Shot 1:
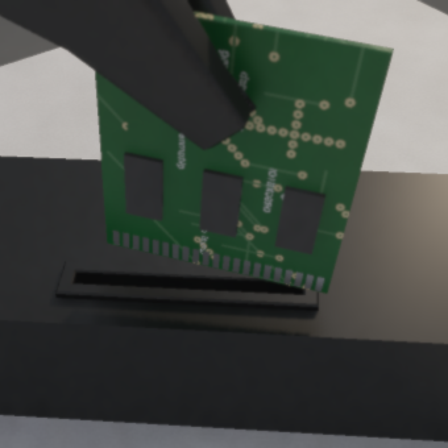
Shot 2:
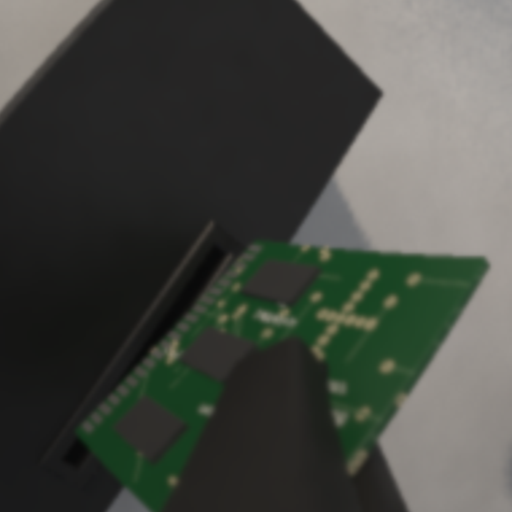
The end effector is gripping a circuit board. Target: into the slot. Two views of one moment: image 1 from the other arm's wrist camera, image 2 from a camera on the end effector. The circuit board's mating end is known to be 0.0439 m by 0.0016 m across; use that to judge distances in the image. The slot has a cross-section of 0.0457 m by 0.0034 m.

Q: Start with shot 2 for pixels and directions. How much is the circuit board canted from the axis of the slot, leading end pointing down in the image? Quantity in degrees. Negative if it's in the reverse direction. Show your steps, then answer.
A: Leading end at (171, 336)
30 mm back along its center line: (277, 383)
If it were straight, that would be at (267, 394)
The difference has a component of 9.2 px up in the image
At about 7.6 px/mm, that's 9.2 / 7.6 = 1.2 mm
Its rear end leans asin(1.2 / 30) = 2° that way, so its leading end points down in the image
=> +2
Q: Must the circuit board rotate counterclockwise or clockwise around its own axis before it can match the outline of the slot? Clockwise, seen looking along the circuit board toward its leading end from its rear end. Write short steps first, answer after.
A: Across its leading end, its midline runs from (79, 432) to (256, 244)
Matched to the slot, that would run from (99, 446) to (241, 229)
So it's rolled about 11° clockwise
=> Counterclockwise
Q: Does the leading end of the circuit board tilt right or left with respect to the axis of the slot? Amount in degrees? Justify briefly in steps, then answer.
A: Leading end at (171, 336)
30 mm back along its center line: (277, 383)
If it were straight, that would be at (267, 394)
The difference has a component of 11.2 px right
At about 7.44 px/mm, that's 11.2 / 7.44 = 1.5 mm
Its rear end leans asin(1.5 / 30) = 3° that way, so its leading end points left
=> 3° left
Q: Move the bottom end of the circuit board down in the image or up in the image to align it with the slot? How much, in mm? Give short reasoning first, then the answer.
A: Leading end at (171, 336), slot at (146, 359)
Gap along the axis ≈ 4.2 mm
Pushed straight in, it lands at (162, 330)
Its miss has a component of 27.1 px up in the image
Scale that way ≈ 5.73 px/mm
Offset = 27.1 / 5.73 = 4.7 mm
=> 4.7 mm down
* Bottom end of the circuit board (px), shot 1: (216, 265)
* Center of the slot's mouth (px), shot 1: (188, 282)
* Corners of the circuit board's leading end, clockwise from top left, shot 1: (111, 239), (326, 288), (325, 294), (108, 244)
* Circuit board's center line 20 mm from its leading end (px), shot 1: (223, 183)
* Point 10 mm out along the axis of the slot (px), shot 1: (186, 244)
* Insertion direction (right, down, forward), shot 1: [0.00, 0.67, 0.74]
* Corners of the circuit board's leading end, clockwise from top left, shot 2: (254, 241), (259, 247), (83, 435), (75, 429)
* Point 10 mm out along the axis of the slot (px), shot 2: (169, 377)
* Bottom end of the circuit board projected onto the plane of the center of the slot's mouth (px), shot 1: (215, 281)
